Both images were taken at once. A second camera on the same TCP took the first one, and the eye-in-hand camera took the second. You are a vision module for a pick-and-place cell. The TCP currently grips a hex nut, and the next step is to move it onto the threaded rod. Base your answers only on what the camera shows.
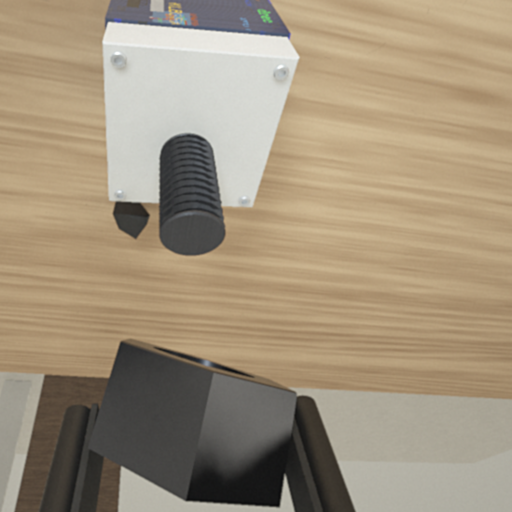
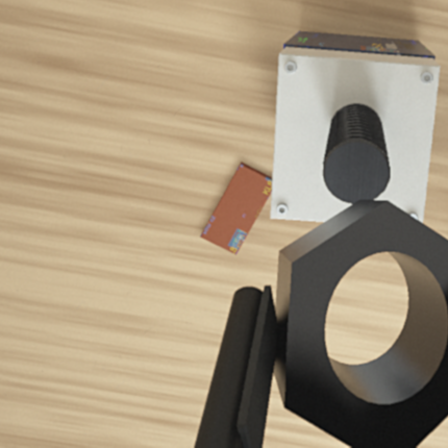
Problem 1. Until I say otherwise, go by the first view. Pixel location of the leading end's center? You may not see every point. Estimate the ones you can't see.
[202, 361]
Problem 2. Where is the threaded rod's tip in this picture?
[192, 236]
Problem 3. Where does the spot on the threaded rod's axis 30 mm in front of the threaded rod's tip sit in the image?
[198, 316]
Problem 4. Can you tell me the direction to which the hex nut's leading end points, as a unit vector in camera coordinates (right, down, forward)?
[0.26, -0.90, 0.34]
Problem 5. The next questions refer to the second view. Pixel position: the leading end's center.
[358, 300]
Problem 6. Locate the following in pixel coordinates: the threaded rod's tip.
[356, 173]
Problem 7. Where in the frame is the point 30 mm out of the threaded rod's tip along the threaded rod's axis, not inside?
[356, 222]
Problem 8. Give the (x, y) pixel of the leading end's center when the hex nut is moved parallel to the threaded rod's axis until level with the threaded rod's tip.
[358, 200]
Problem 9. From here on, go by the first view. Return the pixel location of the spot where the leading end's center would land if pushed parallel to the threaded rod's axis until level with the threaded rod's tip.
[192, 217]
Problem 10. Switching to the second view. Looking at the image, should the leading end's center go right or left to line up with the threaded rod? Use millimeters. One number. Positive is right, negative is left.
-0.5
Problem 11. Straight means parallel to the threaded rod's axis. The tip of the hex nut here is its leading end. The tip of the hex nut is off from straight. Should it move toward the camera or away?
toward
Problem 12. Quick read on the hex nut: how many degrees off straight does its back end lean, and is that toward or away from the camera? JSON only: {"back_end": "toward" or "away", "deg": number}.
{"back_end": "toward", "deg": 27}
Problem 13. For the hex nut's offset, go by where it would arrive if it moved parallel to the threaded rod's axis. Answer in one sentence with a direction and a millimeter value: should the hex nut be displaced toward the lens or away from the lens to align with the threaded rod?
It should be displaced 9.6 mm toward the lens.
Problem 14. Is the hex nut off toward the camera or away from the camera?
away from the camera
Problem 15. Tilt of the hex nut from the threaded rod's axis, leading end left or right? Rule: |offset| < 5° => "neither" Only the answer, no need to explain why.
Left
